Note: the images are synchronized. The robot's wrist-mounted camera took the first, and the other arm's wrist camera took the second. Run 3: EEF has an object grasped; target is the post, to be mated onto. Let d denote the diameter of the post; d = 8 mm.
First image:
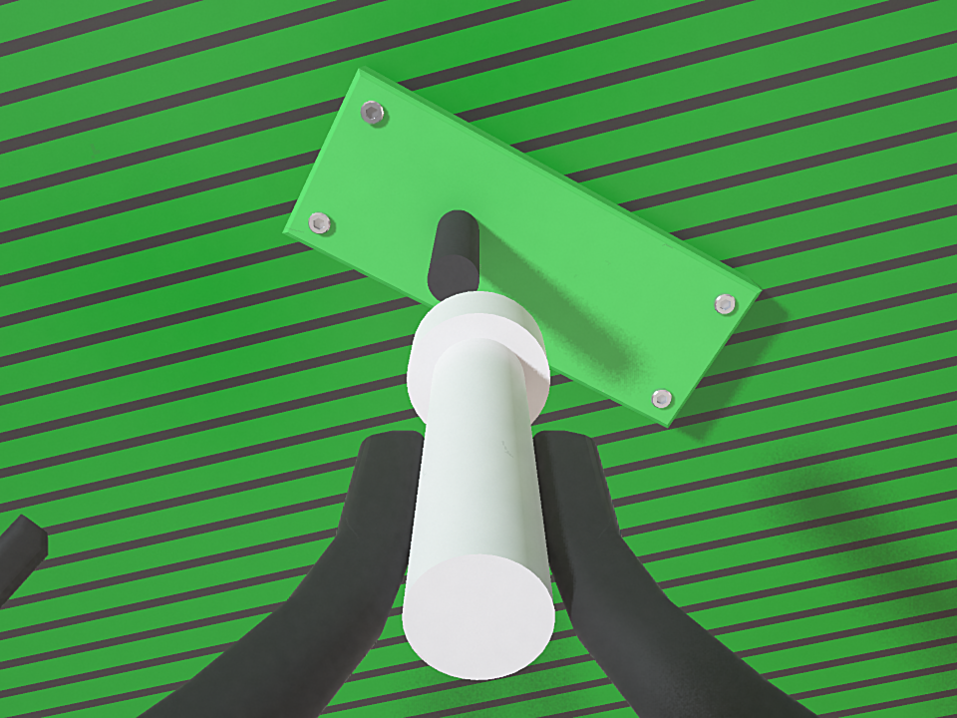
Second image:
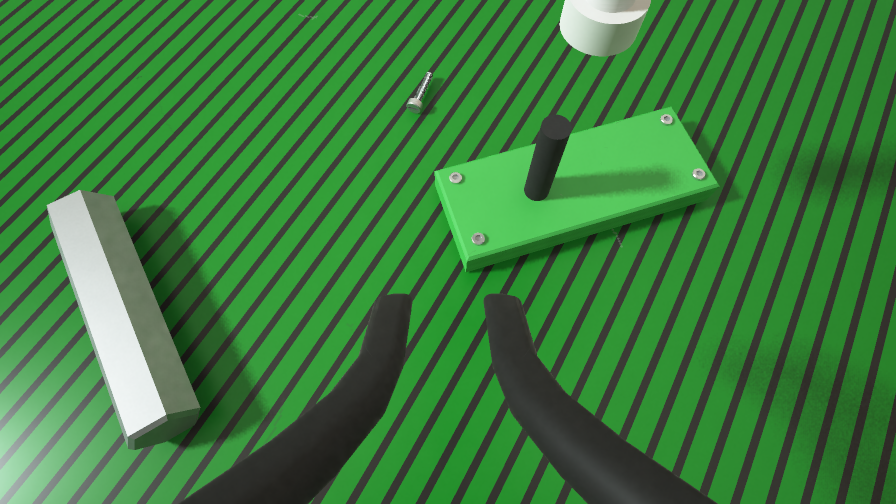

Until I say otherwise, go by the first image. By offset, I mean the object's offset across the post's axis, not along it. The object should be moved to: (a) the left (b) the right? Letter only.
a
